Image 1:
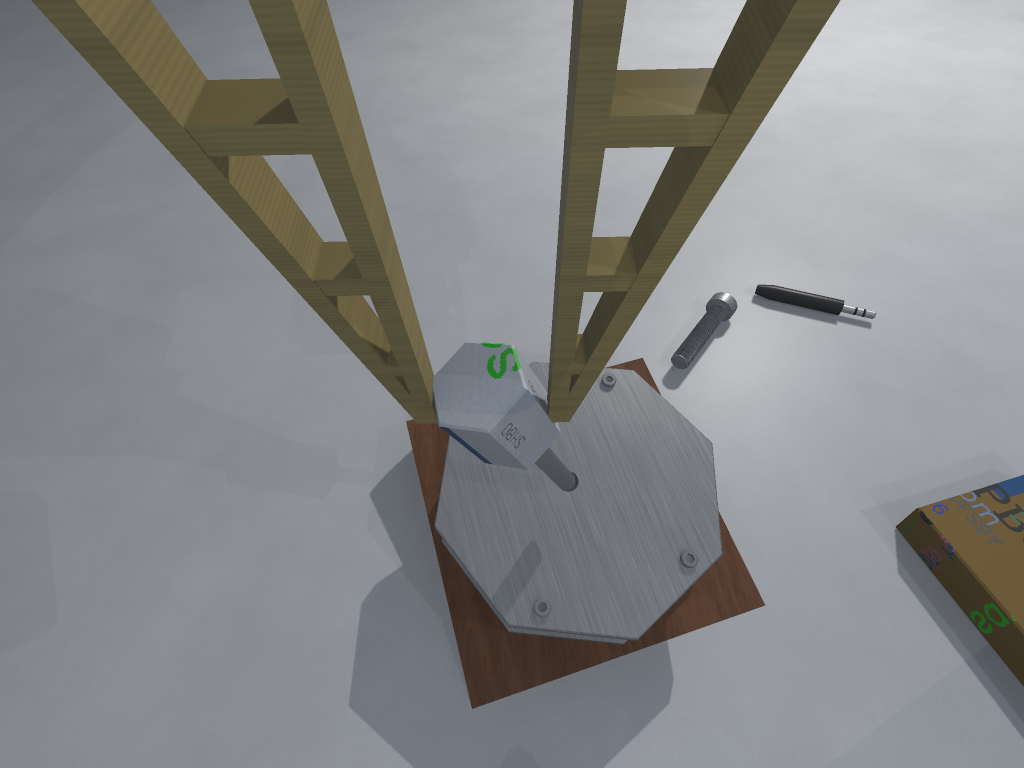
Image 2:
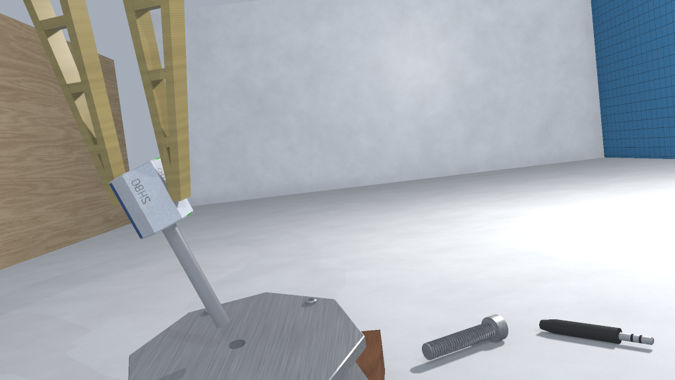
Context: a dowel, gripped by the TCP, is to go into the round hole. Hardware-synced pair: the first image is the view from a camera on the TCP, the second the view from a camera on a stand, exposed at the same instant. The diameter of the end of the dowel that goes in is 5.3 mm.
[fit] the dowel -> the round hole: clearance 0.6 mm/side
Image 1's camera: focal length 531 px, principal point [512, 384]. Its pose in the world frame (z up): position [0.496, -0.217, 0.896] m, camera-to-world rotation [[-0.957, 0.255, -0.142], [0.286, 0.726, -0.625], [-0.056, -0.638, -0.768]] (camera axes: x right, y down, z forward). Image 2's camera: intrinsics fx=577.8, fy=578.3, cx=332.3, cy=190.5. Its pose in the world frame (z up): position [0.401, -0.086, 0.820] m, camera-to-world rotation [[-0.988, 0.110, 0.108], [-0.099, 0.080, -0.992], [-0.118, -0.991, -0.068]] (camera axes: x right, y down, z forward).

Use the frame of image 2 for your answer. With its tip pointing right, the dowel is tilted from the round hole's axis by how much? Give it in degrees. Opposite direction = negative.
17
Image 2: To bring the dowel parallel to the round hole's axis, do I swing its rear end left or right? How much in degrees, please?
right, 17°
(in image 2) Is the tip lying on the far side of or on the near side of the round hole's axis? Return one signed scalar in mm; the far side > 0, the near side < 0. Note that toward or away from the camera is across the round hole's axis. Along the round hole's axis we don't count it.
-2
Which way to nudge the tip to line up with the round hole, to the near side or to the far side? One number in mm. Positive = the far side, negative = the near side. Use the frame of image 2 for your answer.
2
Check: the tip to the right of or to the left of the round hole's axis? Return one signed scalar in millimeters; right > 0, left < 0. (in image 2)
-3
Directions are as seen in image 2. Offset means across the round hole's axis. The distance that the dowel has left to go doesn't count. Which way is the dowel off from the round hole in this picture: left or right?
left
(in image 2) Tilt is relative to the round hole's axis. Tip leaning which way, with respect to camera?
Toward the camera.
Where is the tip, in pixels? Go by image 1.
[566, 481]
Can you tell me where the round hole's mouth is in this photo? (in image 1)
[567, 481]
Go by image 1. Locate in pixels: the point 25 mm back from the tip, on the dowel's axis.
[539, 452]
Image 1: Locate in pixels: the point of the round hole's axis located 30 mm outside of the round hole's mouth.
[578, 443]
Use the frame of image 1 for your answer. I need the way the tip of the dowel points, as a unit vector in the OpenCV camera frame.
[0.35, 0.43, 0.83]
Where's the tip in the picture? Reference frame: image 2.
[223, 324]
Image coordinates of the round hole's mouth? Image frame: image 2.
[236, 344]
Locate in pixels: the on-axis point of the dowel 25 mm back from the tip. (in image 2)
[189, 264]
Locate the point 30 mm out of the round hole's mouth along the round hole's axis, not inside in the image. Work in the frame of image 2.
[221, 269]
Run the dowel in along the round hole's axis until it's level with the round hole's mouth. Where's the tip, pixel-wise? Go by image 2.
[228, 348]
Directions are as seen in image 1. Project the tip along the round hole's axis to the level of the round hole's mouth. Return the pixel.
[562, 492]
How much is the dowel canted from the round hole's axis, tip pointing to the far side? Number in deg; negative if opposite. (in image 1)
8
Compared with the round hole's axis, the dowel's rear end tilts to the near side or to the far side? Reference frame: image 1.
near side
